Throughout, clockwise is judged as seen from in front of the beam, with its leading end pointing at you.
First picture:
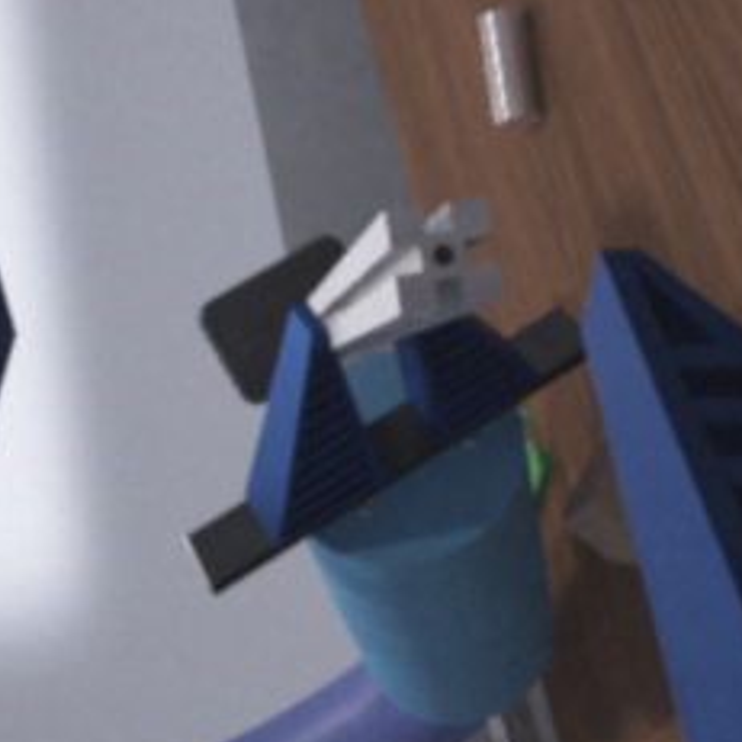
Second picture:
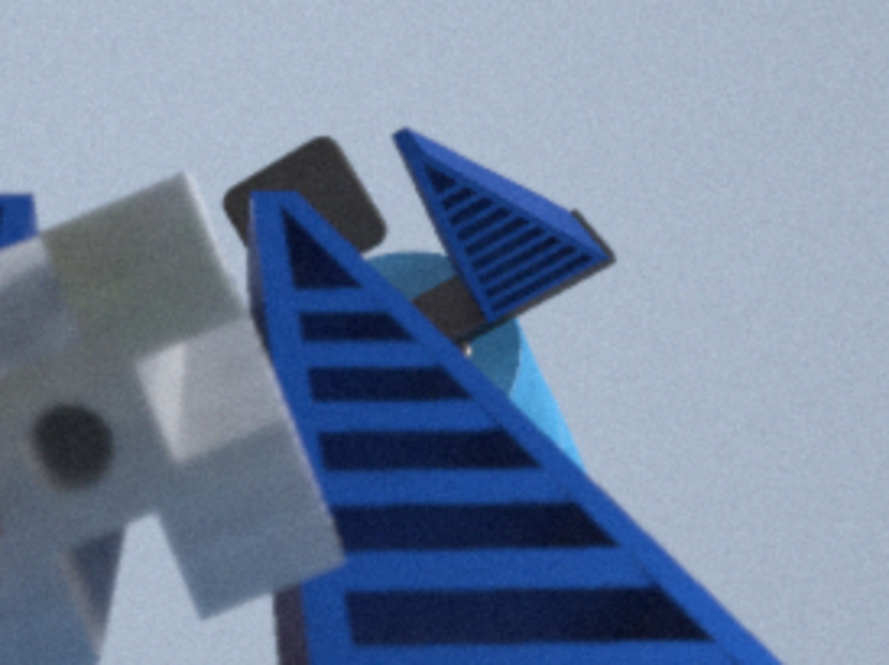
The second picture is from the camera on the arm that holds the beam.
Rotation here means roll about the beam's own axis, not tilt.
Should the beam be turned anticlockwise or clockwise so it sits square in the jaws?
anticlockwise

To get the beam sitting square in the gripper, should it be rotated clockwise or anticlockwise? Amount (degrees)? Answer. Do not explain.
22 degrees anticlockwise

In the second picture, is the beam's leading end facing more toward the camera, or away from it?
away
